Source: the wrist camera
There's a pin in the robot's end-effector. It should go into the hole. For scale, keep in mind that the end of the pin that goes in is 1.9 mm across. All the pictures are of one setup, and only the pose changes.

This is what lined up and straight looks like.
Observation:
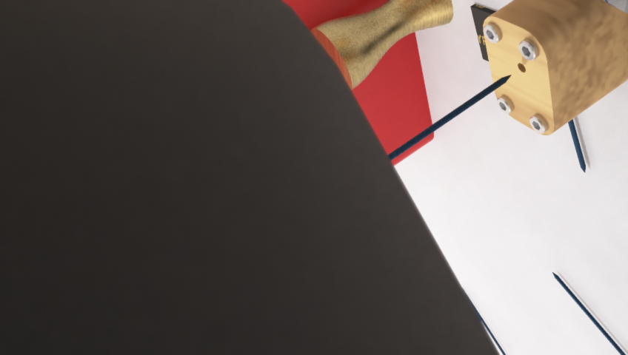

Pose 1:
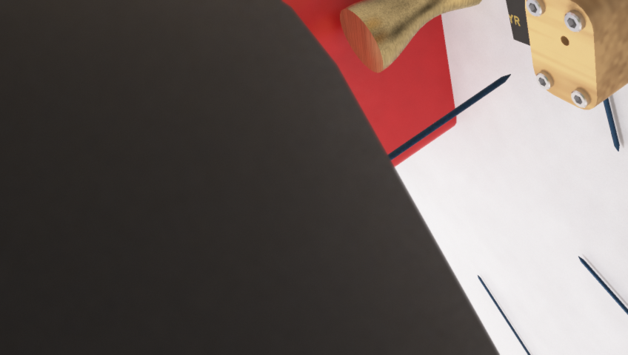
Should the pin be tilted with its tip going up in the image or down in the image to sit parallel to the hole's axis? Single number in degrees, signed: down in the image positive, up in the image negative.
0
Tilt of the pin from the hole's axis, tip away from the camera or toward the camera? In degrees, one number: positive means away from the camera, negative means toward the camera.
0
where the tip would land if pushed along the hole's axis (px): [558, 41]
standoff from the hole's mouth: 17.9 mm

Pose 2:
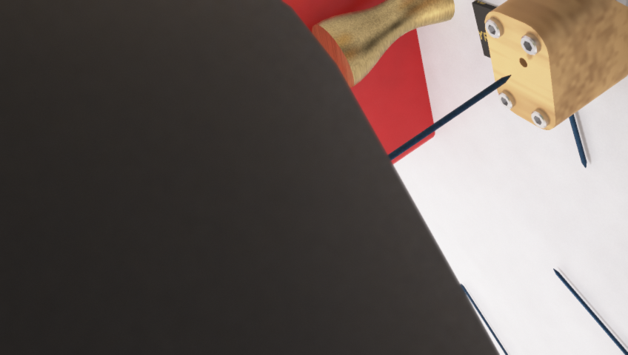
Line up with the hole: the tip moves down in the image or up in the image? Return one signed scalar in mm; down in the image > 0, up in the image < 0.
-1.0
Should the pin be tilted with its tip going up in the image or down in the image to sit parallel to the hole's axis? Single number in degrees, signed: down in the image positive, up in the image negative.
0
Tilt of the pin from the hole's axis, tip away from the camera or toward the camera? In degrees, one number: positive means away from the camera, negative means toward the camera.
0
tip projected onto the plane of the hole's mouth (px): [526, 64]
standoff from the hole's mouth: 5.7 mm

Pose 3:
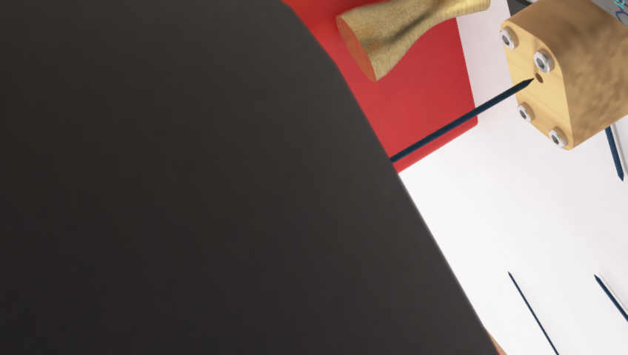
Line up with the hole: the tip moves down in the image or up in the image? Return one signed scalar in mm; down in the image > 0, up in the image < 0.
0.6
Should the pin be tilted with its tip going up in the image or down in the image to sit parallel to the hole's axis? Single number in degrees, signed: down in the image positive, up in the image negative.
-2
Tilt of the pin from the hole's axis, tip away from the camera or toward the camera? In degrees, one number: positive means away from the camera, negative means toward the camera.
-6
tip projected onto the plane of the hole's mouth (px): [535, 77]
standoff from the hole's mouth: 0.4 mm

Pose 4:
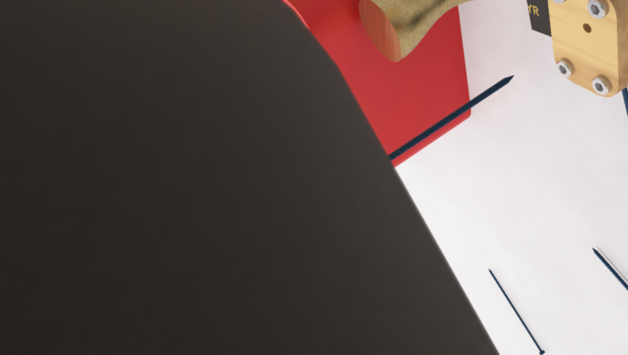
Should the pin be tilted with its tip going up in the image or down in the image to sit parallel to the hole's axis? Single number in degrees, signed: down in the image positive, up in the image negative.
0
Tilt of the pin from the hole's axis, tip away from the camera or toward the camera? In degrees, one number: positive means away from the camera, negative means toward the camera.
-1
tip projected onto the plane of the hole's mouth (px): [583, 28]
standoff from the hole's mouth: 26.0 mm

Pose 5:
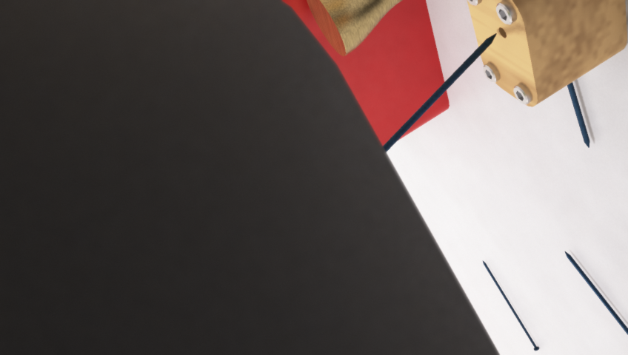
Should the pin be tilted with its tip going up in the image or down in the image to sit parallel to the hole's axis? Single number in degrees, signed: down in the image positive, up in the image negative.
14
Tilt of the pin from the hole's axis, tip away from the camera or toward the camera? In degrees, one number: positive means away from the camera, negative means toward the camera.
-5
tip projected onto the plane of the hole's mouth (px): [497, 32]
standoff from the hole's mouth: 0.4 mm

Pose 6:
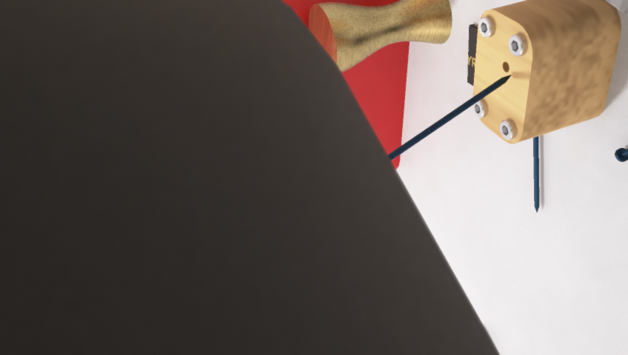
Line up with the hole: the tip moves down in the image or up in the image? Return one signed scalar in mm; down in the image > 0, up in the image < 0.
-2.6
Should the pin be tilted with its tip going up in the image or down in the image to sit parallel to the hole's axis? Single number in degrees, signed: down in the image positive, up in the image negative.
17
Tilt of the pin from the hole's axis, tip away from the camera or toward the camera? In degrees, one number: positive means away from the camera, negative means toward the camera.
-4
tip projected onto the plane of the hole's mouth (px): [511, 74]
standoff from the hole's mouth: 0.2 mm

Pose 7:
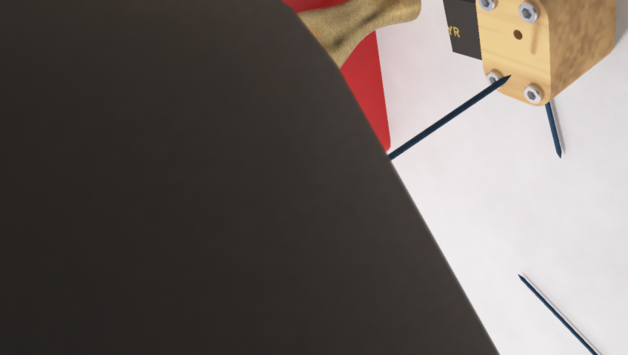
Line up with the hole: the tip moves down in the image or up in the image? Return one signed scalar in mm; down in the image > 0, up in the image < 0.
-8.1
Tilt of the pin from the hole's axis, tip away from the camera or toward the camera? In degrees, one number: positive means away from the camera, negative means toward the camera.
-9
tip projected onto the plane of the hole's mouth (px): [528, 61]
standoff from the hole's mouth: 7.6 mm
